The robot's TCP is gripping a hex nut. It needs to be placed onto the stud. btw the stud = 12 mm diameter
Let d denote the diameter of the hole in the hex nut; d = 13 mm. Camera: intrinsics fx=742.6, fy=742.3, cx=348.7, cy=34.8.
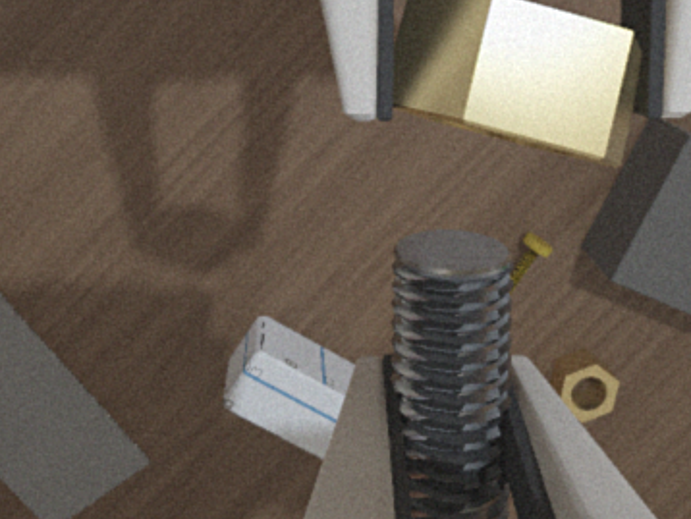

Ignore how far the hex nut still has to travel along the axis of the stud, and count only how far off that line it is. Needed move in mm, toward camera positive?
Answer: -6 mm
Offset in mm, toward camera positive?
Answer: 6 mm
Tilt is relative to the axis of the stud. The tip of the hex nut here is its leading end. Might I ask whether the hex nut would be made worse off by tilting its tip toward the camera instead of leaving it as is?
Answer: Yes
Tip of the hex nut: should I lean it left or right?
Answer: Right.
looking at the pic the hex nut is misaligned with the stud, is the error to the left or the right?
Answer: to the right
